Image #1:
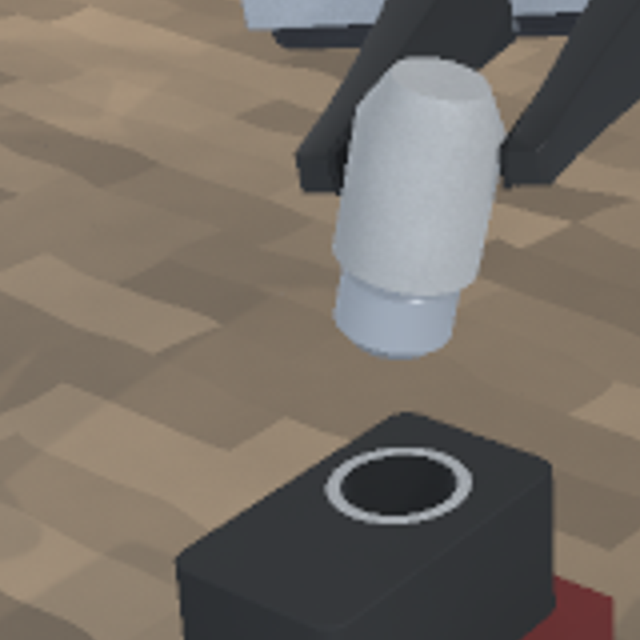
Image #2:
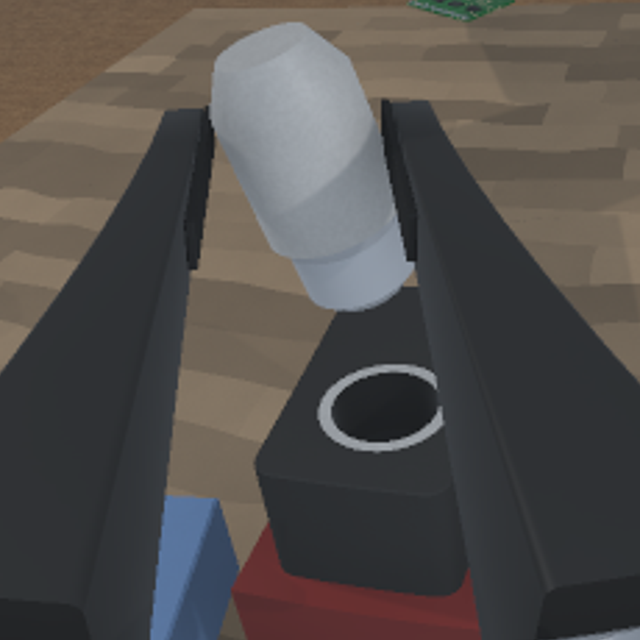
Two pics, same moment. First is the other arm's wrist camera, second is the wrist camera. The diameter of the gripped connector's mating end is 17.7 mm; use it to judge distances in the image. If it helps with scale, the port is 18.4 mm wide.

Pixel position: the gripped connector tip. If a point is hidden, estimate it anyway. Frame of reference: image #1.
(390, 337)

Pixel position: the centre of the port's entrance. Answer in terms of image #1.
(399, 484)

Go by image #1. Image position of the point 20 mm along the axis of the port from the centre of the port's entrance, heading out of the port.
(392, 371)

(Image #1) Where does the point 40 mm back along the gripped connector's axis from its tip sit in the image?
(436, 98)

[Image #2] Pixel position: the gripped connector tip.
(367, 285)

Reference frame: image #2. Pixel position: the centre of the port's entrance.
(385, 406)

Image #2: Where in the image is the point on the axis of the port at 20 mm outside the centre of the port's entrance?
(371, 313)

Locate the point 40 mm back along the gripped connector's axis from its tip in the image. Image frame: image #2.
(268, 64)

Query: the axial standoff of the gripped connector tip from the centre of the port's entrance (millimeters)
25.6 mm

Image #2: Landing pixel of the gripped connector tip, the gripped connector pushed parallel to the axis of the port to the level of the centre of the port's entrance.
(386, 406)

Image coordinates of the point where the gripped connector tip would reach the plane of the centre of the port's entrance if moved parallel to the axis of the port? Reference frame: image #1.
(398, 484)

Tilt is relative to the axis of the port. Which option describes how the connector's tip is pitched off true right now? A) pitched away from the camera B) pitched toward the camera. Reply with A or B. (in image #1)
A

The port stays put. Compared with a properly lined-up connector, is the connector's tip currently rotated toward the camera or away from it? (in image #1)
The tip is rotated 4° away from the camera.

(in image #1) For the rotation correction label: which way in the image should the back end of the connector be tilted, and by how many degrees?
Left, 12°
